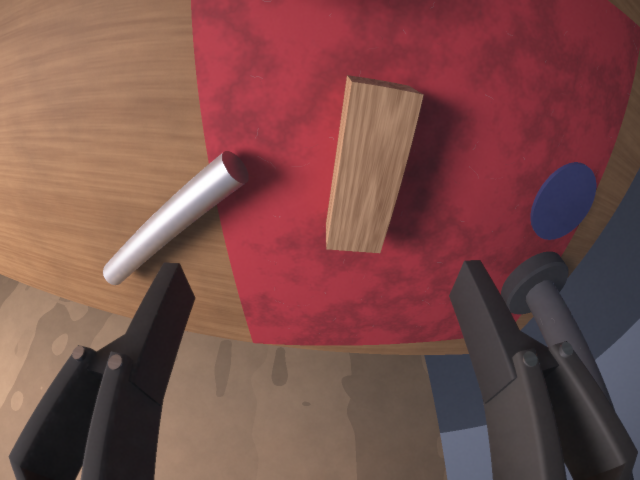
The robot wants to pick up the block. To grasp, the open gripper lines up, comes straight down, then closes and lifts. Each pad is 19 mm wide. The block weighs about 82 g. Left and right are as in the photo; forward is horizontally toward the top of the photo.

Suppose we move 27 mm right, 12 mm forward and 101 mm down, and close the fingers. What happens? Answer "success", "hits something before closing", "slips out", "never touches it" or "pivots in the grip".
success
